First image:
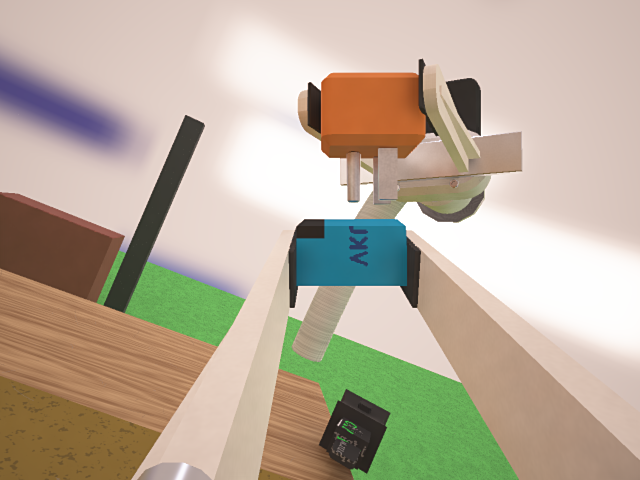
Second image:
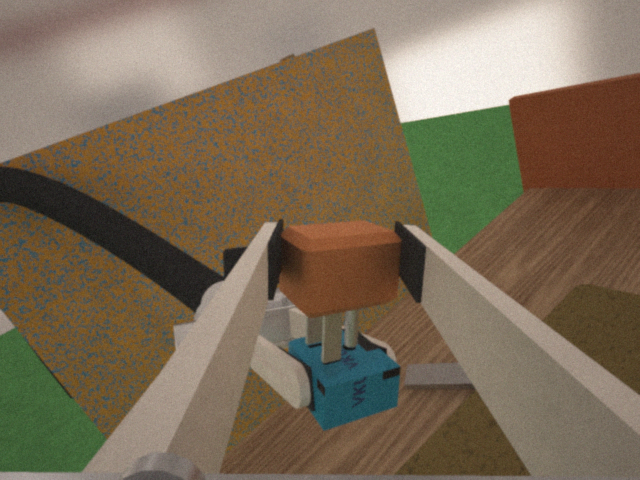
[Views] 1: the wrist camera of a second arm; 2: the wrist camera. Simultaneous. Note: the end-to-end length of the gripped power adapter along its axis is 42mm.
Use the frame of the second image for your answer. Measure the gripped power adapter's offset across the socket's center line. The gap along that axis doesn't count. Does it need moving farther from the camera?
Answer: Yes.

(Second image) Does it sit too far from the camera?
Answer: No.
